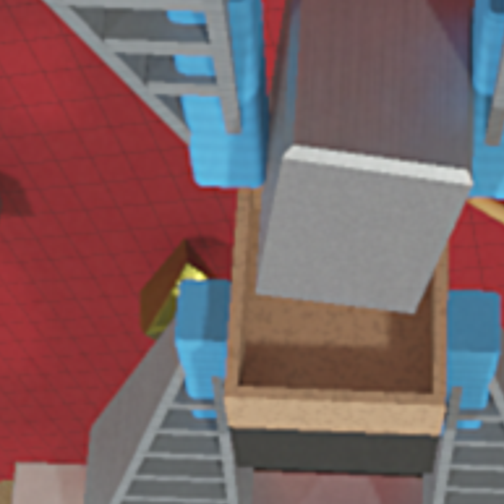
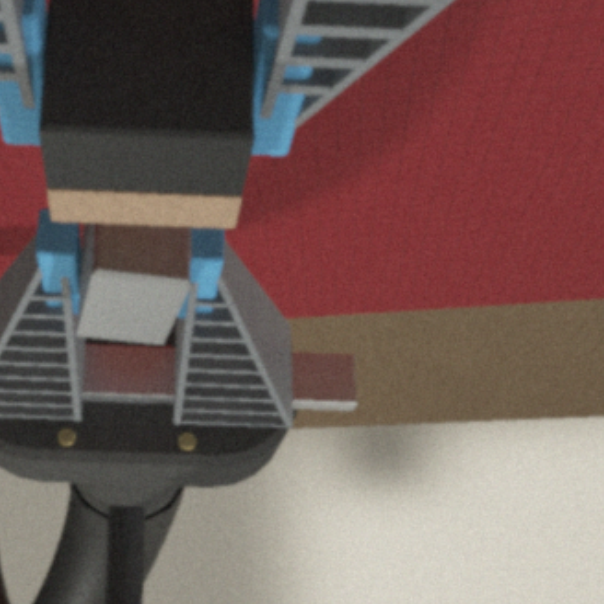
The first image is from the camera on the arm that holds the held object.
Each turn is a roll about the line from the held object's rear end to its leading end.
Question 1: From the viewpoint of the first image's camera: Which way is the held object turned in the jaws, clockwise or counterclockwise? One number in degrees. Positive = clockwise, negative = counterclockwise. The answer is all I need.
0
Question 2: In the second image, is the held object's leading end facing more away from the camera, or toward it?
toward
